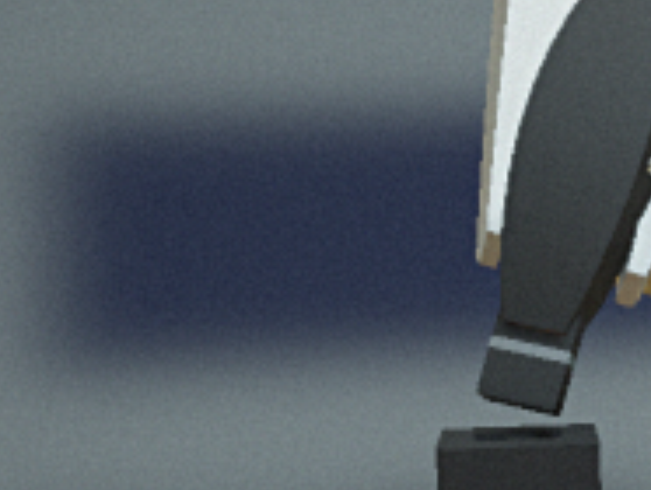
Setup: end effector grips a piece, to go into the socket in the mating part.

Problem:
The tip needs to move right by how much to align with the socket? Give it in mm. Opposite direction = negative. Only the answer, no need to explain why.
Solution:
-0.1
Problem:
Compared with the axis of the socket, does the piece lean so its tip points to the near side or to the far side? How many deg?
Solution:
19.4 deg to the near side
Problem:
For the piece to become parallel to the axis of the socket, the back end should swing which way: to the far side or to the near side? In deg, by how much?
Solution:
19.4 deg to the near side
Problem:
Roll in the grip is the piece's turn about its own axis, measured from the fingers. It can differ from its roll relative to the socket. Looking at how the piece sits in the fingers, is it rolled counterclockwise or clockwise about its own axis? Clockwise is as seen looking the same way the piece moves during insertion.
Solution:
clockwise
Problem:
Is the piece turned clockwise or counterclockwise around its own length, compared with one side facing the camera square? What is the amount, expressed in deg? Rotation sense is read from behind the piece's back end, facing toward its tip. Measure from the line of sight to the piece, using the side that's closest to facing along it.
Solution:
15.8 deg clockwise
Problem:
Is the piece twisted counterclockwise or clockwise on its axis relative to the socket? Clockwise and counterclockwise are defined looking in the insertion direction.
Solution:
clockwise
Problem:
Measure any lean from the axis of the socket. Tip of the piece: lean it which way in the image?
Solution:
Right
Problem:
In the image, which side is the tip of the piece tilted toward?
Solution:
Left
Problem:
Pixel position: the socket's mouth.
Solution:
(518,436)
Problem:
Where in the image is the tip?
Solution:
(518,405)
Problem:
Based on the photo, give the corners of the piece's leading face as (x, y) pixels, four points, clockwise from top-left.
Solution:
(477,393), (552,410), (558,417), (484,400)
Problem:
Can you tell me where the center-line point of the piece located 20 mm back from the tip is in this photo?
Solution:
(571,217)
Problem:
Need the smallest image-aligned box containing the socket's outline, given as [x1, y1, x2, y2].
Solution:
[473, 431, 562, 441]
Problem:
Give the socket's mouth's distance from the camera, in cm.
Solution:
12.1 cm
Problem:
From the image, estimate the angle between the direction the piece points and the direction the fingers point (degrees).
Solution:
31.0
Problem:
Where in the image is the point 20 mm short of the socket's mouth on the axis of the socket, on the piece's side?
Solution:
(511,229)
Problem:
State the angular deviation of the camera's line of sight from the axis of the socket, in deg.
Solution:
78.7
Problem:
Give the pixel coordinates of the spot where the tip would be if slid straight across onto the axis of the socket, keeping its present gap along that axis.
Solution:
(517,408)
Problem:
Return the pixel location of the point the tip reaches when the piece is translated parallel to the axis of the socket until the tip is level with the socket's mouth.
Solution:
(519,433)
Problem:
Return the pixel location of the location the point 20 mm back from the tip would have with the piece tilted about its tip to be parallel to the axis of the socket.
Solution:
(512,200)
